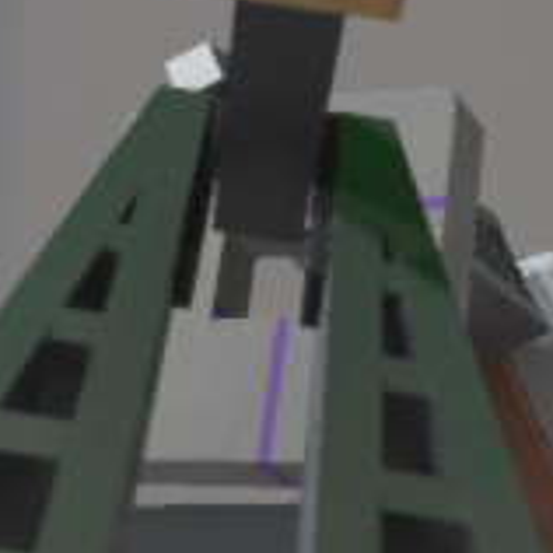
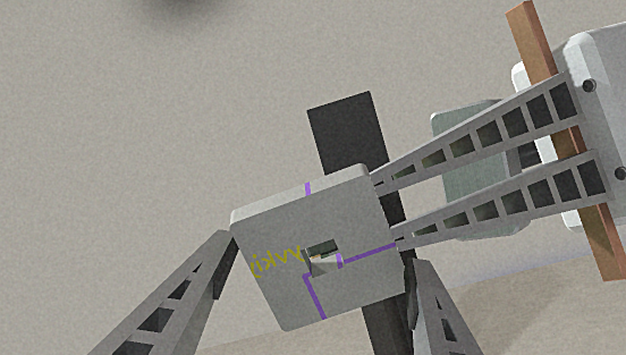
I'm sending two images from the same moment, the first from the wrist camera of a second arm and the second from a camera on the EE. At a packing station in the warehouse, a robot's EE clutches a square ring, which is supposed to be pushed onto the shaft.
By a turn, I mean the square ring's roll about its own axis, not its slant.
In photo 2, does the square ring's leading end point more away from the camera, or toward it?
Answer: away
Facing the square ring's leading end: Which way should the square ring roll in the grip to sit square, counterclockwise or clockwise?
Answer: counterclockwise
